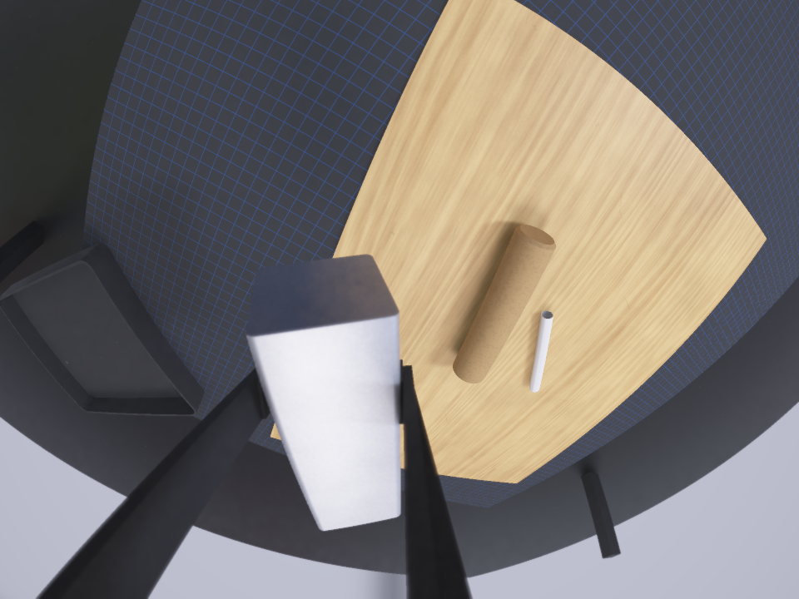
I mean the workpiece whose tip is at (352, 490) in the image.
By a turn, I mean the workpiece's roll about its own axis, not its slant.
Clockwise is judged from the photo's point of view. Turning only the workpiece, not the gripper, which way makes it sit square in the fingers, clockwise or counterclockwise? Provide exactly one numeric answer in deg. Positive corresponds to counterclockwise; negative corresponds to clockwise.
-15
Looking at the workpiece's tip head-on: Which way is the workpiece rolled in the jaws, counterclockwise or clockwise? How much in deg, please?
15 degrees clockwise
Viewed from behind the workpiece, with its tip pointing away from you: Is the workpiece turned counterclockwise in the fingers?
Yes
